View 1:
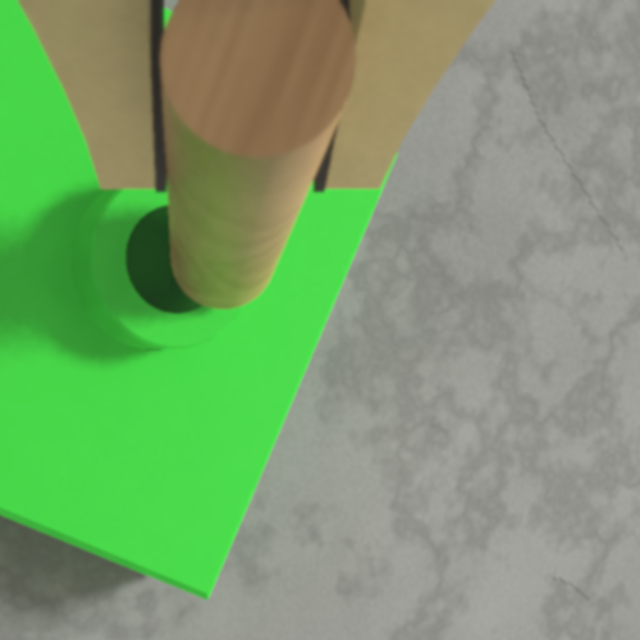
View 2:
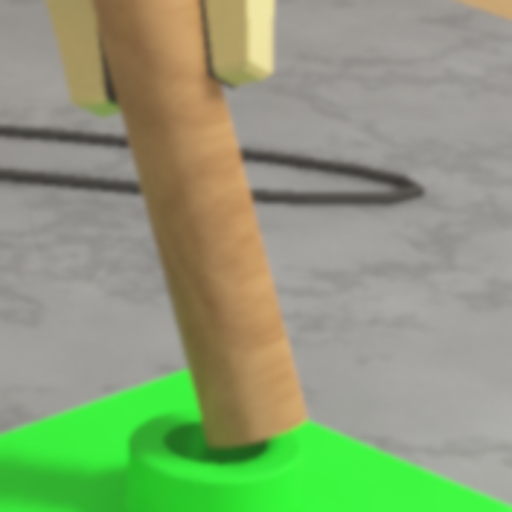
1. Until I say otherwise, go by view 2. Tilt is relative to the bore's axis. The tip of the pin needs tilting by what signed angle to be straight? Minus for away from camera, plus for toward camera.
-12°
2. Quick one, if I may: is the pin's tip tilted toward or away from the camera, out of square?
Toward
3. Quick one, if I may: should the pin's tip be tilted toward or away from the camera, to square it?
Away
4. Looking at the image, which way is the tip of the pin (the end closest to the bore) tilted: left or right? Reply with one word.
right
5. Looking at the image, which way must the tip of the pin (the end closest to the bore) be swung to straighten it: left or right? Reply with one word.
left
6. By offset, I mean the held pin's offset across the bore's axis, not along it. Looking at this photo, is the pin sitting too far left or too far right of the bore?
It's sitting too far right.
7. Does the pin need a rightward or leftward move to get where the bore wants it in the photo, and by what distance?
Leftward, 5.2 mm
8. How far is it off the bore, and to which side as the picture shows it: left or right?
5.2 mm to the right
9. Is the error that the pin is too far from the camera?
No
